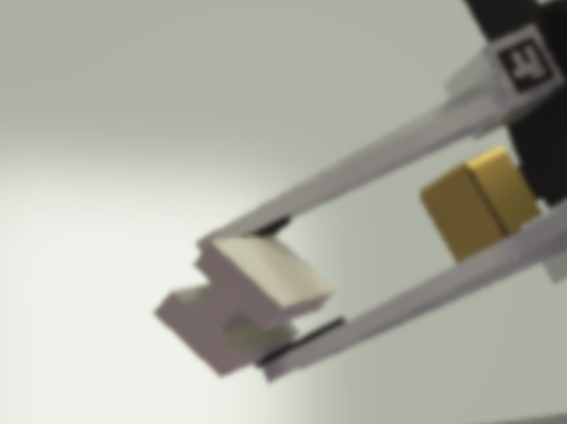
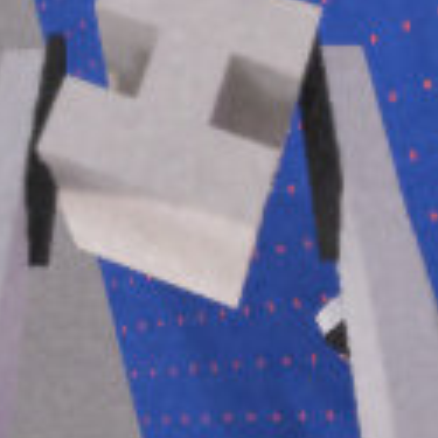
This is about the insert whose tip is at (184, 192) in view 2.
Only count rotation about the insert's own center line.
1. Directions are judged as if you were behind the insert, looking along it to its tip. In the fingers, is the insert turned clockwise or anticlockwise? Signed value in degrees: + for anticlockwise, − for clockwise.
-19.9
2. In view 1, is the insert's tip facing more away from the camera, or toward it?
Toward
